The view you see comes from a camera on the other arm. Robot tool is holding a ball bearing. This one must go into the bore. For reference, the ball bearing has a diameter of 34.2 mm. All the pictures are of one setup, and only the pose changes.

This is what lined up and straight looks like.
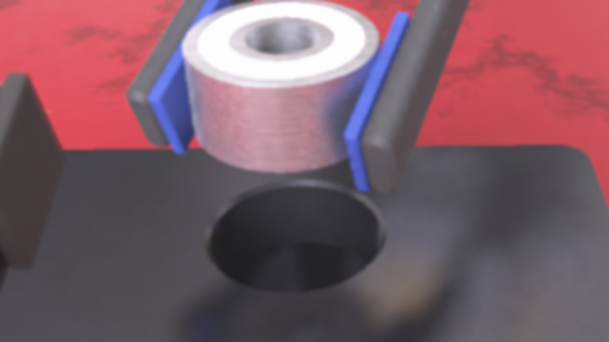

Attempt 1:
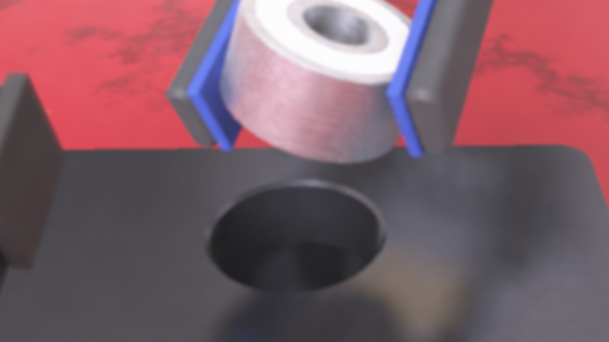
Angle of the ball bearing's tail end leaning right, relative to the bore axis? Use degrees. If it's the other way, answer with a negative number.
18
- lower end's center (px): (312, 103)
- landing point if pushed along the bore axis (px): (319, 231)
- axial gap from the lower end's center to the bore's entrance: 29.9 mm
